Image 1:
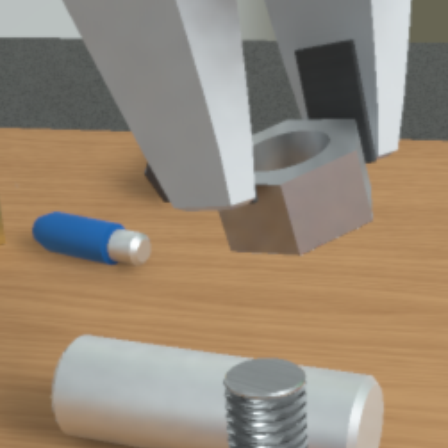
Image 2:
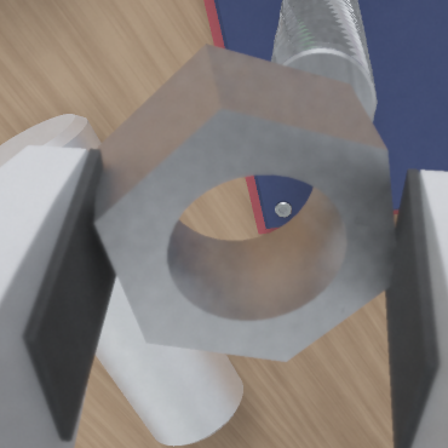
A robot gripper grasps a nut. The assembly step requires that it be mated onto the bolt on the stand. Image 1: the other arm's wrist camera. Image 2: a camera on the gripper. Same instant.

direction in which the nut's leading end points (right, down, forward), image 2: [-0.16, -0.63, 0.76]

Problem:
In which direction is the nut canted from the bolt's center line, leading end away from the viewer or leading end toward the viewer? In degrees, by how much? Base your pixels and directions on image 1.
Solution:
4° away

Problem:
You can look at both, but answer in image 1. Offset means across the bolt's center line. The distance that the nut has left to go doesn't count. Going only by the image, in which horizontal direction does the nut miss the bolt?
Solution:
Rightward
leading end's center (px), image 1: [302, 219]
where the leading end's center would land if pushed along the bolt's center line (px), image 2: [258, 86]
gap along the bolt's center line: 29.3 mm
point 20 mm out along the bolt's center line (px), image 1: [260, 277]

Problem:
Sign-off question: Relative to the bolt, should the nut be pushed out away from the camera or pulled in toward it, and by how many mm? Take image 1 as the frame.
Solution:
In toward the camera, 4.5 mm
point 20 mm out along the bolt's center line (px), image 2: [321, 163]
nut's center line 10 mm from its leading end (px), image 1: [288, 169]

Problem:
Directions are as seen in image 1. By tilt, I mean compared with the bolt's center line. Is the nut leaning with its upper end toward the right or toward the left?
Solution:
Its upper end is leaning toward the left.

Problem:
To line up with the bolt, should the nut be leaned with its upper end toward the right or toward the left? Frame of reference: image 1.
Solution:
Its upper end should be leaned toward the right.
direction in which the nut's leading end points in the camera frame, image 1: [0.25, 0.83, 0.50]
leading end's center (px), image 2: [239, 176]
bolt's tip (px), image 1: [265, 375]
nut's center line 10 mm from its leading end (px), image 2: [252, 230]
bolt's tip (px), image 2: [320, 104]
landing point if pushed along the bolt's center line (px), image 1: [305, 363]
